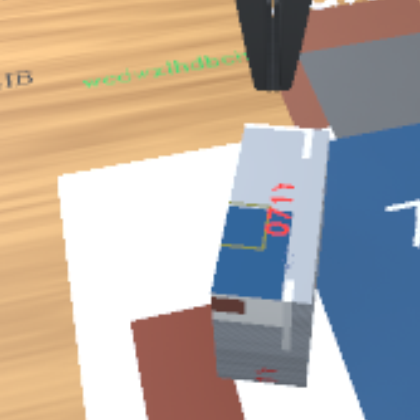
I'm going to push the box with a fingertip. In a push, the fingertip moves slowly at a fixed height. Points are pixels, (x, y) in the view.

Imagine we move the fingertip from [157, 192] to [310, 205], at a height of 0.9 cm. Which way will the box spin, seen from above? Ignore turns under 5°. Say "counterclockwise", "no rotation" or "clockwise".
clockwise
